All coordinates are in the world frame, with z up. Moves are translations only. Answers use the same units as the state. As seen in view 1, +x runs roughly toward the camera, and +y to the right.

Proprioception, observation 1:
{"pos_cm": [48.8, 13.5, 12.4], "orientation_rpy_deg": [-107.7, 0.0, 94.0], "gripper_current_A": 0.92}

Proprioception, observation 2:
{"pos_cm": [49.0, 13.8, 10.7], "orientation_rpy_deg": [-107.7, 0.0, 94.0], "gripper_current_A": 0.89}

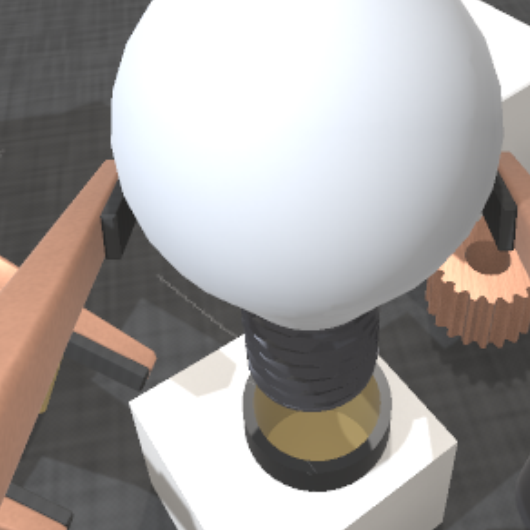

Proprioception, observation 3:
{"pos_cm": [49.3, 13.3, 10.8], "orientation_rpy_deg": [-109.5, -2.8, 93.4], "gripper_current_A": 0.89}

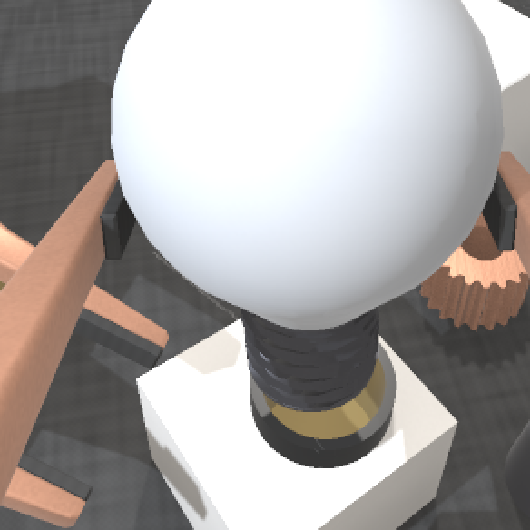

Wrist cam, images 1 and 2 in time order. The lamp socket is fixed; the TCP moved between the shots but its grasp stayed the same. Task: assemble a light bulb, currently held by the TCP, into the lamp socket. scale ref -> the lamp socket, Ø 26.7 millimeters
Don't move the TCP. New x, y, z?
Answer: [49.3, 13.3, 10.8]
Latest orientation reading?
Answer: [-109.5, -2.8, 93.4]
